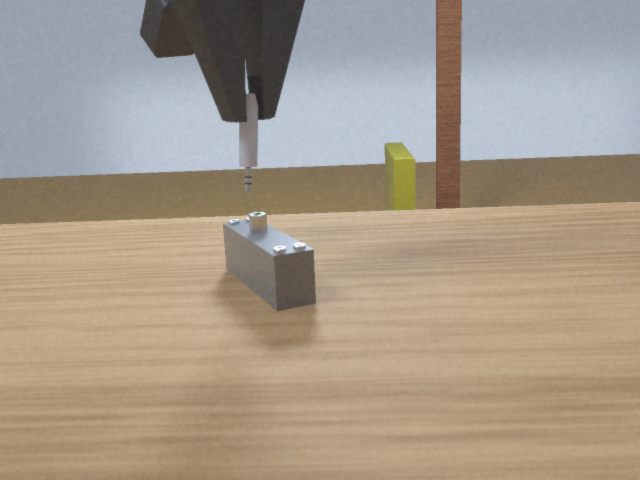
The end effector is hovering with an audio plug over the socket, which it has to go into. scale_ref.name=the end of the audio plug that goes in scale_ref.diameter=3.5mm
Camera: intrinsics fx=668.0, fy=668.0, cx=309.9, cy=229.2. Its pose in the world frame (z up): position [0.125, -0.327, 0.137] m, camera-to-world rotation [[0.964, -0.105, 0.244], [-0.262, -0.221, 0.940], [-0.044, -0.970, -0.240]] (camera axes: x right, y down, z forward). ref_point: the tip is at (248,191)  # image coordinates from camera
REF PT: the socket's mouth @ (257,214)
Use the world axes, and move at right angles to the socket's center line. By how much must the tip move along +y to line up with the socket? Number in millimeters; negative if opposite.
-1.2
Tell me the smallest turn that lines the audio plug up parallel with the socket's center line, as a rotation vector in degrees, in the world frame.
[2, -4, 0]
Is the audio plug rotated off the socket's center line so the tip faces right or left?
left
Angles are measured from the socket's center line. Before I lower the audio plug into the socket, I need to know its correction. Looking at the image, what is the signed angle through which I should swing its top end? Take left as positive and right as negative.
4°
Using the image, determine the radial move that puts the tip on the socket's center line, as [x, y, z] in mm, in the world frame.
[4.1, -1.2, 0.0]
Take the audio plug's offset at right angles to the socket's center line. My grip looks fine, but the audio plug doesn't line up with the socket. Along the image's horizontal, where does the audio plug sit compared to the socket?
To the left of it.
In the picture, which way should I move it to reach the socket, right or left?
right
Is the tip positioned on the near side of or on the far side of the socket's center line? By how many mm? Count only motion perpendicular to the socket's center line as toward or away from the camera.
Hard to tell from this view: probably between 3.0 mm to the near side and 9.0 mm to the far side. I'd look again from closer, or from another side.
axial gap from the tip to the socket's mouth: 12.7 mm
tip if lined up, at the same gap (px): (256,191)
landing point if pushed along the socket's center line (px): (249,214)
